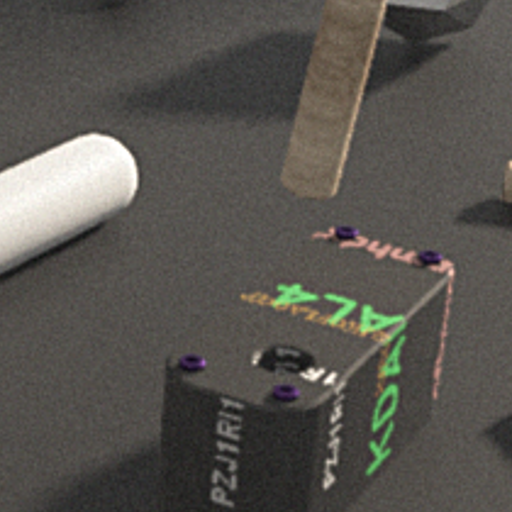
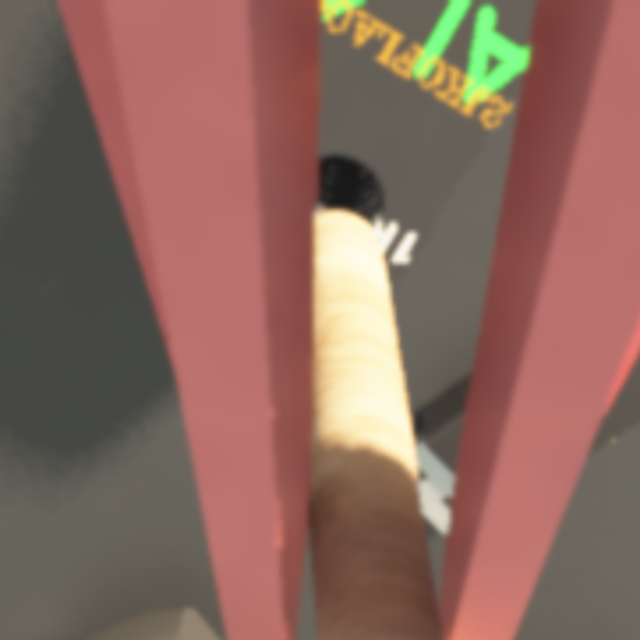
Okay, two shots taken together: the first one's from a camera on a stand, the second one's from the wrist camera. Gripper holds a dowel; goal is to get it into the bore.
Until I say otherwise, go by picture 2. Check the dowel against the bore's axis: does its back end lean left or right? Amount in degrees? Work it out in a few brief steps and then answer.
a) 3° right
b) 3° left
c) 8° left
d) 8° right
Tip at [333, 254]
50 mm back along its center line: [374, 588]
If it were straight, that would be at [282, 589]
The difference has a component of 90.6 px right
At about 13.32 px/mm, that's 90.6 / 13.32 = 6.8 mm
Its back end leans asin(6.8 / 50) = 8° that way, so its tip points left
Answer: d
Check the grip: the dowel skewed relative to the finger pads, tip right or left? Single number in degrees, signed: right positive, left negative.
-8
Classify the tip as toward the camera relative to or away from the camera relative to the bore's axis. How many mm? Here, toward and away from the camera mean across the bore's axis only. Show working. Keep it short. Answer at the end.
Picture 2: tip at [333, 254], bore at [338, 198]
Picture 1: tip at [307, 188], bore at [284, 359]
Let g be the gap along the axis, d the offset away from picture 2's camera, and s the offset to the right in picture 2
s ≈ 0.3 mm
In picture 2 it looks 5.0 mm out along the axis: 0.46 g + 0.89 d = 5.0
In picture 1 it looks 28.0 mm out along the axis: 0.88 g - 0.48 d - 0.03 s = 28.0
Solving: g = 27.2 mm, d = -8.5 mm
Answer: Toward, 8.5 mm
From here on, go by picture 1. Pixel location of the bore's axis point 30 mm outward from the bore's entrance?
[301, 194]
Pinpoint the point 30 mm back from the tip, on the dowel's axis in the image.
[351, 17]
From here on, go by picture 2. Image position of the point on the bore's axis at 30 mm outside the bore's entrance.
[315, 346]
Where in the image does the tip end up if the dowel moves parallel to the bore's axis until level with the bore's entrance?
[353, 125]
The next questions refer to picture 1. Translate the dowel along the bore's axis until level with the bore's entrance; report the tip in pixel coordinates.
[292, 336]
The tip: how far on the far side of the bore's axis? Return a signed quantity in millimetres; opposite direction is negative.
8.4
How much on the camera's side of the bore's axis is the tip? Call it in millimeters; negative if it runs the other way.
-8.4
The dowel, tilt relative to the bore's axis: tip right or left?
Left
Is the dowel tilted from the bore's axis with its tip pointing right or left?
Left
